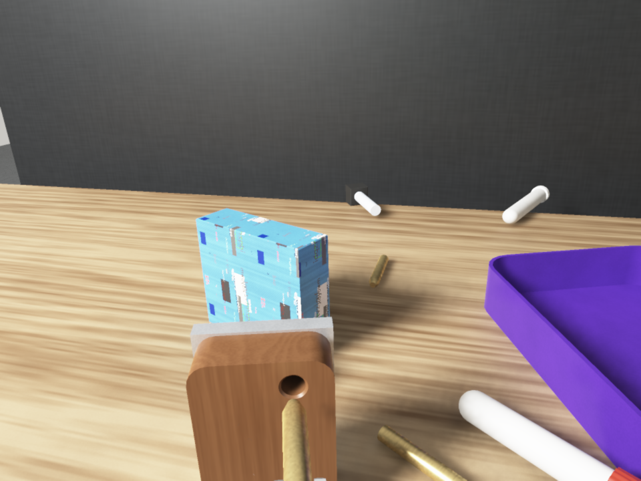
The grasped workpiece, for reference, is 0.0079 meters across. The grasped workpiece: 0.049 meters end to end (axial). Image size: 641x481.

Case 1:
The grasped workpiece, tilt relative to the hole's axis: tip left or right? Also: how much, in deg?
2 deg left
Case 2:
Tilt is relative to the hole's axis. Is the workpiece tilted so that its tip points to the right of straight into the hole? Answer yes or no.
no
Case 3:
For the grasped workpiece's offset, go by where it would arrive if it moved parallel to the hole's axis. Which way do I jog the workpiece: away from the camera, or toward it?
toward
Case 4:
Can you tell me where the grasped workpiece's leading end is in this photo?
[293, 403]
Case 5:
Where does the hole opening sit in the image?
[293, 387]
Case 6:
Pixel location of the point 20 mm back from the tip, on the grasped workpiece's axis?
[296, 450]
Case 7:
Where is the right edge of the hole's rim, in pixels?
[305, 386]
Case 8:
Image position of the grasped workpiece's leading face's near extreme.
[293, 398]
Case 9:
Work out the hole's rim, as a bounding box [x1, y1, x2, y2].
[280, 376, 305, 397]
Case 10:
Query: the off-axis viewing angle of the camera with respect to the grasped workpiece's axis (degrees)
41
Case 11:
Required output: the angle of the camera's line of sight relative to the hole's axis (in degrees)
39
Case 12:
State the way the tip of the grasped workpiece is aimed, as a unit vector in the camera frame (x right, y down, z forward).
[-0.09, -0.38, 0.92]
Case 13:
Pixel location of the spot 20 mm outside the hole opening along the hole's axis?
[293, 429]
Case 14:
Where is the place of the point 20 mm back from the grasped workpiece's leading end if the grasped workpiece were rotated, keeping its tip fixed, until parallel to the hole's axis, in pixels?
[293, 450]
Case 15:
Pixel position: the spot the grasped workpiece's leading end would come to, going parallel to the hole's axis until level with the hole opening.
[293, 389]
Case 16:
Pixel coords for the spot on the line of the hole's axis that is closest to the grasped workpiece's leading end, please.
[293, 401]
